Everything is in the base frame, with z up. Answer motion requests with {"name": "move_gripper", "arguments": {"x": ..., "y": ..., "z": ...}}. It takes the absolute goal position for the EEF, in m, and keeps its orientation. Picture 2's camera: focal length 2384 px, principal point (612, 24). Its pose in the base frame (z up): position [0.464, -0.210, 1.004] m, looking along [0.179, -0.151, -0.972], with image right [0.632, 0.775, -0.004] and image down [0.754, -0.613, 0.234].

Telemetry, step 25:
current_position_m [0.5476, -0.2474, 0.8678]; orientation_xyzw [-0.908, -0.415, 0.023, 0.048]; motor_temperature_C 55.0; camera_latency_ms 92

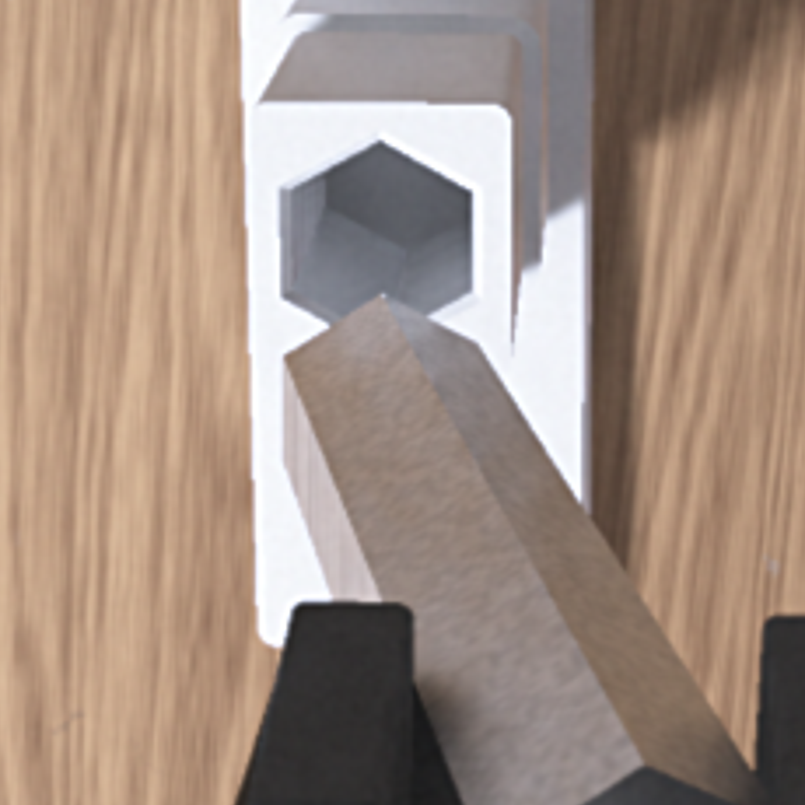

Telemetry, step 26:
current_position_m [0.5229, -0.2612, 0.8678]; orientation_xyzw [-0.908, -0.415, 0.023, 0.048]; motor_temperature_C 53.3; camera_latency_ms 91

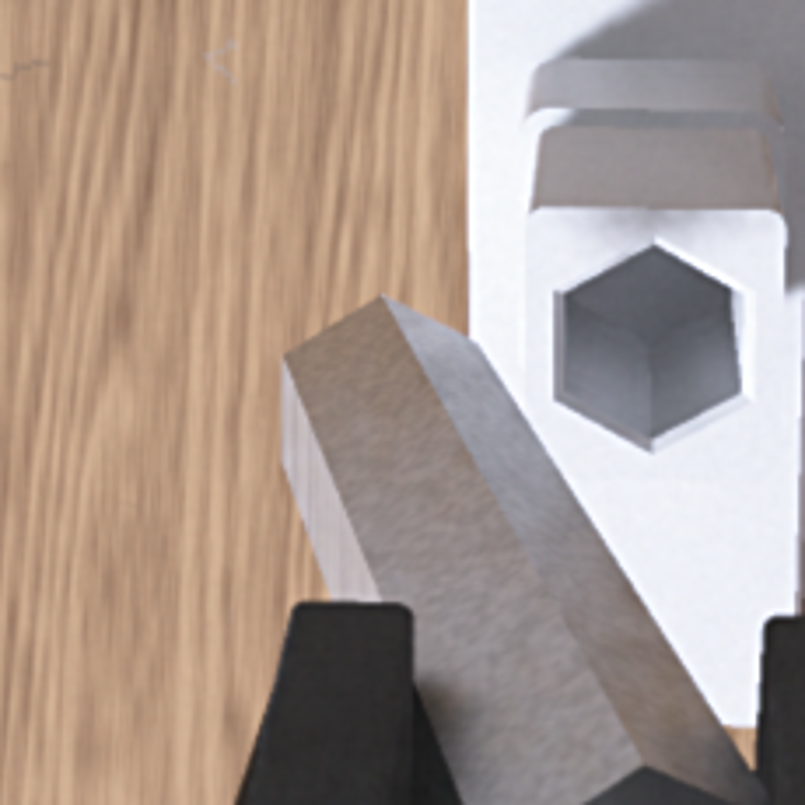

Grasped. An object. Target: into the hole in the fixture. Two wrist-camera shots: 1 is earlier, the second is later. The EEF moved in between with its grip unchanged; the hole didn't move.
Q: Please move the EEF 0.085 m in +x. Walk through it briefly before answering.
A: Now at [0.5229, -0.2612, 0.8678]
Move by [0.0850, 0.0000, 0.0000]
x: 0.5229 + 0.0850 = 0.6079
y: -0.2612 + 0.0000 = -0.2612
z: 0.8678 + 0.0000 = 0.8678
So: {"name": "move_gripper", "arguments": {"x": 0.6079, "y": -0.2612, "z": 0.8678}}
